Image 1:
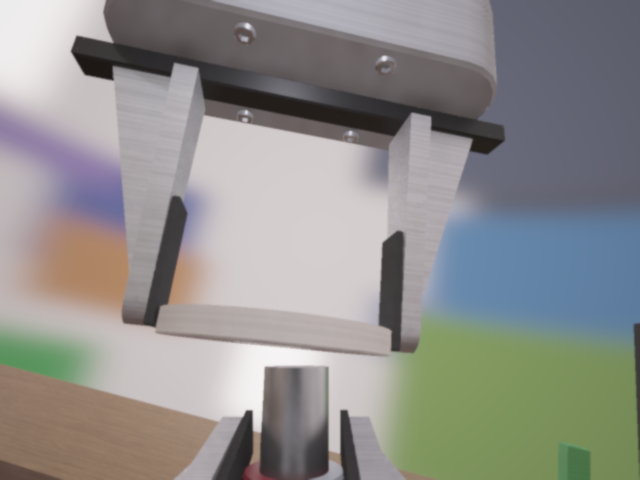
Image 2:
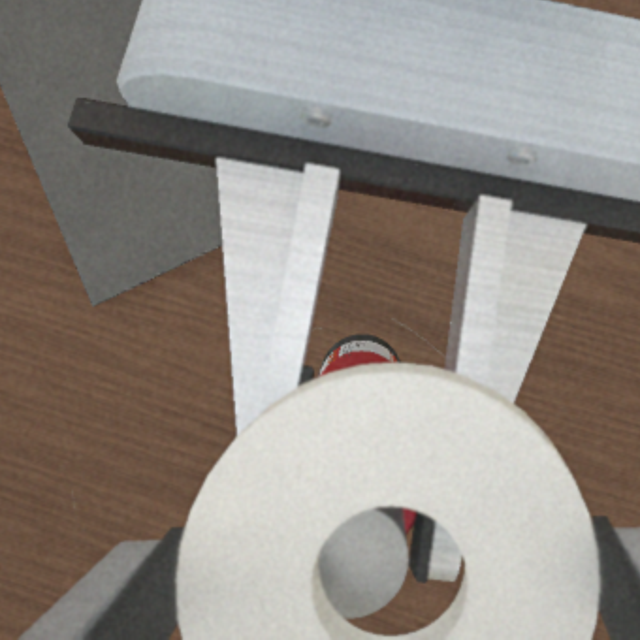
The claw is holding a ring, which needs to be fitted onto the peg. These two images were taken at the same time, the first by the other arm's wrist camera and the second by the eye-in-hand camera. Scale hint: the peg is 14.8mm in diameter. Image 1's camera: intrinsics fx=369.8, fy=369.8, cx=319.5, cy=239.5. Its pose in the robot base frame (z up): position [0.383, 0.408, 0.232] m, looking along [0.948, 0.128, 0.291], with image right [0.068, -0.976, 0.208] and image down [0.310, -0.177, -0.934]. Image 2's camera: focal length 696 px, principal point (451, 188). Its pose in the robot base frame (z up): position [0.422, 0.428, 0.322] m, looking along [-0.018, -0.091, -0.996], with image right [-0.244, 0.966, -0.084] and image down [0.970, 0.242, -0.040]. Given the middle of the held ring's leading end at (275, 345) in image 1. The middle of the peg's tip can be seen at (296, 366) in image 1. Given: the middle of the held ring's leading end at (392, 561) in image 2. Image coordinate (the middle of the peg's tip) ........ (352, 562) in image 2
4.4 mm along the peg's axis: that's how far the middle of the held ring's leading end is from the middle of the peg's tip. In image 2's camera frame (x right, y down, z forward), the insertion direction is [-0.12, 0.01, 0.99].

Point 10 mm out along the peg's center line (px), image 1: (297, 321)
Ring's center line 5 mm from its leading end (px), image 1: (278, 323)
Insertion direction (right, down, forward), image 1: [-0.01, 0.96, -0.29]
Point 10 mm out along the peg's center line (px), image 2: (350, 605)
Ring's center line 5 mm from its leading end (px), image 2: (389, 583)
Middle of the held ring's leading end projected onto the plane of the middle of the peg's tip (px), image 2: (391, 544)
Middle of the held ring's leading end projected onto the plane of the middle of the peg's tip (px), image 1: (274, 366)
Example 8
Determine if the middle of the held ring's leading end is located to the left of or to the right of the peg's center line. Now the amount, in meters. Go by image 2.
Right, 0.005 m
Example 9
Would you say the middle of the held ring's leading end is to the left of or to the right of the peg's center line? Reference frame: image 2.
Right
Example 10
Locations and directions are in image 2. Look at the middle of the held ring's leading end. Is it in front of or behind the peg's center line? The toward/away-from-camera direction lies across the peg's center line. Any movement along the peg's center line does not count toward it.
In front
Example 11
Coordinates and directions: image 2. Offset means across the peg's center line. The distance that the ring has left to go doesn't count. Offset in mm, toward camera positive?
2 mm
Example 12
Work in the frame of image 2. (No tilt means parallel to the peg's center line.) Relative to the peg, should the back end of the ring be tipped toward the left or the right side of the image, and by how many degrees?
Toward the right side, 5 degrees
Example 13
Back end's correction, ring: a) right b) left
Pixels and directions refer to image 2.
a
